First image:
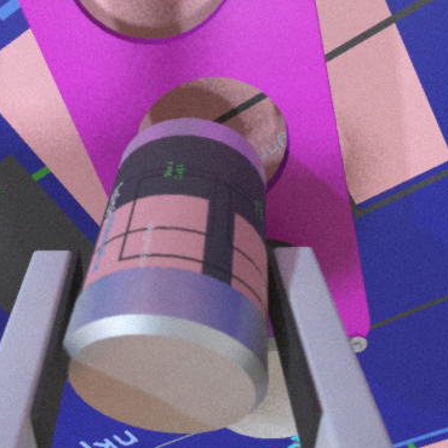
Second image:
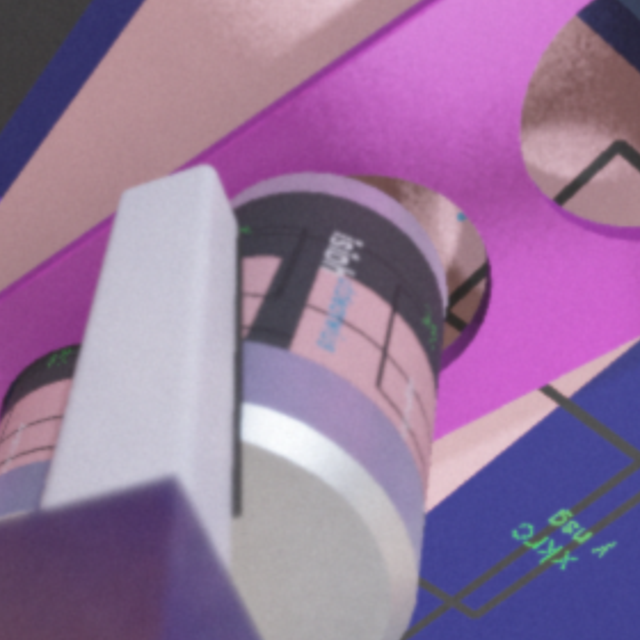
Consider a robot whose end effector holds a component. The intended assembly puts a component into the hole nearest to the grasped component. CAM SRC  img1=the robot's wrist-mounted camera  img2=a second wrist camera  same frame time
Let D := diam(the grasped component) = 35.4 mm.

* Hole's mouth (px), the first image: (212, 151)
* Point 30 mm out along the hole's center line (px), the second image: (376, 424)
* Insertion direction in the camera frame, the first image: [0.03, -0.54, 0.84]
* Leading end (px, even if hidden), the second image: (319, 286)
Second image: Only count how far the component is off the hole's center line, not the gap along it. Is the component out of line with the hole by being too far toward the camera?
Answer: Yes
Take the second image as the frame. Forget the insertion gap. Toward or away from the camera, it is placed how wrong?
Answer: Too much toward the camera
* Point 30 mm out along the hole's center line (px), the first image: (219, 220)
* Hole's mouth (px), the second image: (360, 293)
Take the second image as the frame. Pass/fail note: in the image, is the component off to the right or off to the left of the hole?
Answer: Off to the left
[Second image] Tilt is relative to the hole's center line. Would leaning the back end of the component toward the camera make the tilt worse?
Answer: Yes
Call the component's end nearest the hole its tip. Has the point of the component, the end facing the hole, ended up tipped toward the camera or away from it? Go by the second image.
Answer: Away from it
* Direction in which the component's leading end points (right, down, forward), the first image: [0.14, -0.67, 0.73]
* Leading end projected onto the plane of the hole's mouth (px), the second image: (318, 274)
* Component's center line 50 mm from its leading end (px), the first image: (165, 352)
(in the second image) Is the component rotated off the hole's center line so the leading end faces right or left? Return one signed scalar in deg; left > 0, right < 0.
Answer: -11
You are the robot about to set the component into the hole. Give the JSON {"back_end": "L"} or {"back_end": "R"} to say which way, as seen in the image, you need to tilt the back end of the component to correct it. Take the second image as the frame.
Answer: {"back_end": "R"}
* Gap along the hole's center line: 3 mm
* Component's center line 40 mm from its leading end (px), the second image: (257, 458)
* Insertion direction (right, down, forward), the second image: [0.05, -0.50, 0.86]
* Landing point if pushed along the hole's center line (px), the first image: (192, 168)
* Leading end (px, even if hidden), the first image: (192, 175)
